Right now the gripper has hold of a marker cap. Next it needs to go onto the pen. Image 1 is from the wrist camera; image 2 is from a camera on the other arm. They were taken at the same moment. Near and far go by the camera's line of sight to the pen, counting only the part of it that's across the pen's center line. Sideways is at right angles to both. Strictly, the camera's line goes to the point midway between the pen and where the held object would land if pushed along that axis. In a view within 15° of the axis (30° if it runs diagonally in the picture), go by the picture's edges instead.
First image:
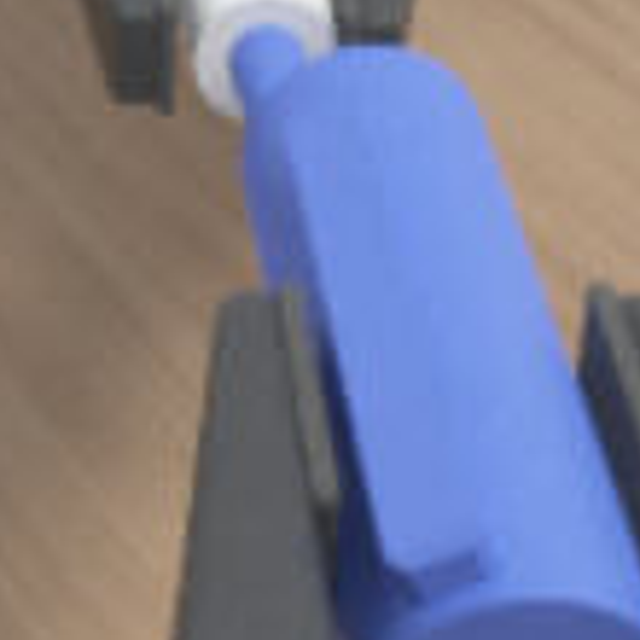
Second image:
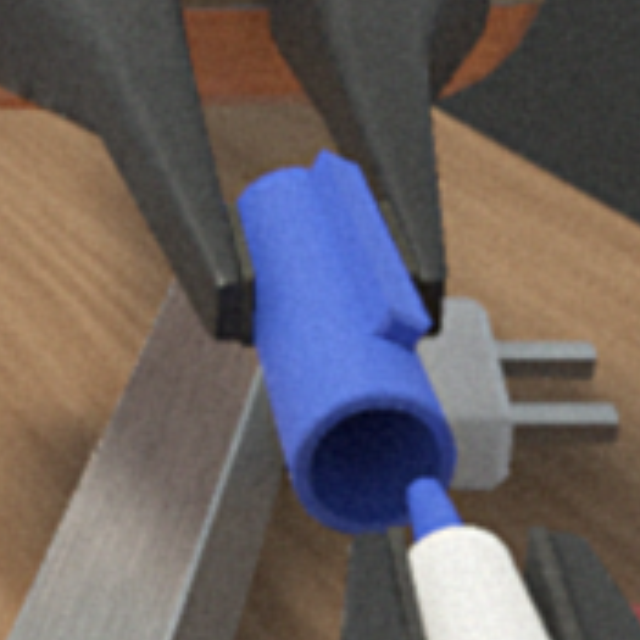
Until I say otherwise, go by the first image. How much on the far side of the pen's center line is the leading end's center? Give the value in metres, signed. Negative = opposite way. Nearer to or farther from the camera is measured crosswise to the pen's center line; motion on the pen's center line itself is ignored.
-0.0004
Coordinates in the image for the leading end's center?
x=362, y=152
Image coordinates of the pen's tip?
x=287, y=160
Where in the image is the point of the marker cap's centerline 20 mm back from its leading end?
x=426, y=383
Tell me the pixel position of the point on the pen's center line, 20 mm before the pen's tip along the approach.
x=335, y=389
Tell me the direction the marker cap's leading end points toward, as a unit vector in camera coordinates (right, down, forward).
[-0.04, -0.52, 0.85]
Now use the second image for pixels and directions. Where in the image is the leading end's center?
x=375, y=467
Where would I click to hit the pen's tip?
x=424, y=493
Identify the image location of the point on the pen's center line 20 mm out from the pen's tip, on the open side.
x=377, y=364
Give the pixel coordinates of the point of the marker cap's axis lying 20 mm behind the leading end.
x=331, y=341
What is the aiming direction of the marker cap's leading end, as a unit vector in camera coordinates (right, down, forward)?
[0.07, 0.55, -0.83]
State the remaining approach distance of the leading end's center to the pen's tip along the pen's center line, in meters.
0.0016 m
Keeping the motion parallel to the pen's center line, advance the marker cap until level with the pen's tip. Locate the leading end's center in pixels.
x=378, y=478
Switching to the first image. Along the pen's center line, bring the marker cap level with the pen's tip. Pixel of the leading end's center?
x=358, y=136
